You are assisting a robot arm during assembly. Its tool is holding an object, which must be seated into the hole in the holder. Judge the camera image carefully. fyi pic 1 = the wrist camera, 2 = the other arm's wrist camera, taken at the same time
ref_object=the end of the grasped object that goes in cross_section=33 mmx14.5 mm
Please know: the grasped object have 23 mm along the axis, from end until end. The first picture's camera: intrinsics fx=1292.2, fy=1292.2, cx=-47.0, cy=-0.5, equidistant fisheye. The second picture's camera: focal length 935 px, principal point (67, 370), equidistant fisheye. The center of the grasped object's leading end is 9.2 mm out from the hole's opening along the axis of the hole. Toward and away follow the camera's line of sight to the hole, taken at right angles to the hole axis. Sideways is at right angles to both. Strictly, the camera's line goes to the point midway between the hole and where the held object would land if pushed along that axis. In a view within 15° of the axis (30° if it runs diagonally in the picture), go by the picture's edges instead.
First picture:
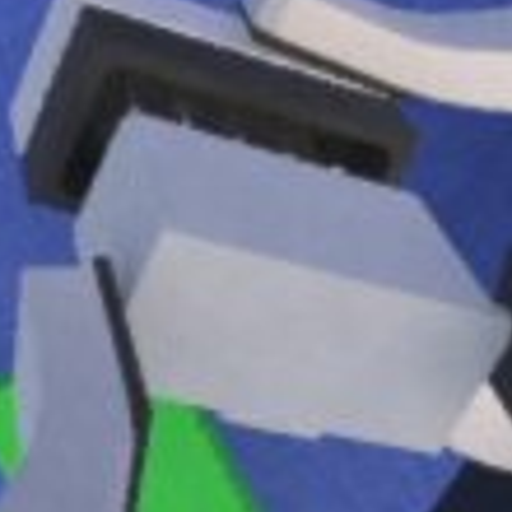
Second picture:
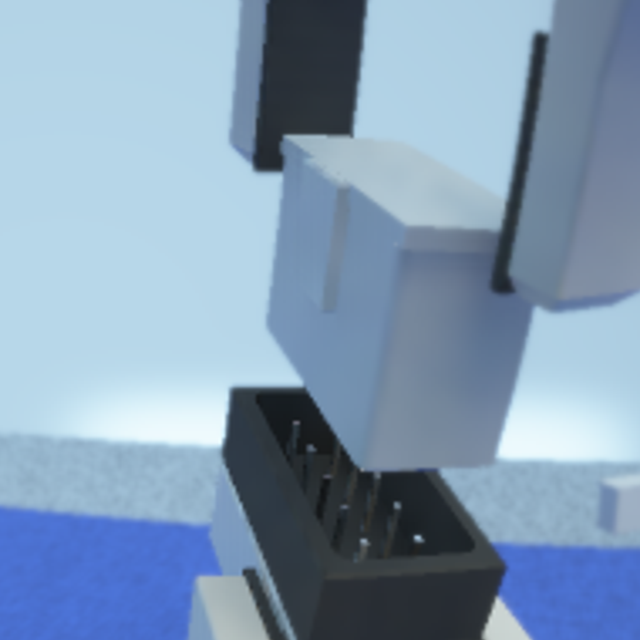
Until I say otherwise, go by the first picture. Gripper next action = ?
It's lined up and straight, so guide it straight in.

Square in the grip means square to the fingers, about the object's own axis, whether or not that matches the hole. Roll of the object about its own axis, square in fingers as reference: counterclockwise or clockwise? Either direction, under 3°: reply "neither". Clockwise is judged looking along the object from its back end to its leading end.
clockwise
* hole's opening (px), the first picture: (230, 172)
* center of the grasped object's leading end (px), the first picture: (251, 218)
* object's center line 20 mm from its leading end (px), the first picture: (307, 336)
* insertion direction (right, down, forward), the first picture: [-0.04, -0.35, 0.94]
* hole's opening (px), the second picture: (355, 463)
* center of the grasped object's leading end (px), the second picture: (369, 387)
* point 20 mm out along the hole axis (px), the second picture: (389, 290)
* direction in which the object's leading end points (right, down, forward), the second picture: [-0.03, 0.90, 0.43]
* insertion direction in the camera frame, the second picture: [-0.04, 0.90, 0.43]
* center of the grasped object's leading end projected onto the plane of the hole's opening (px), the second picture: (353, 463)
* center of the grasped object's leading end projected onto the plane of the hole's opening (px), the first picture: (229, 174)

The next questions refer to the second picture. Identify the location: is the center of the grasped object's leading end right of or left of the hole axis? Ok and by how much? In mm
0 mm
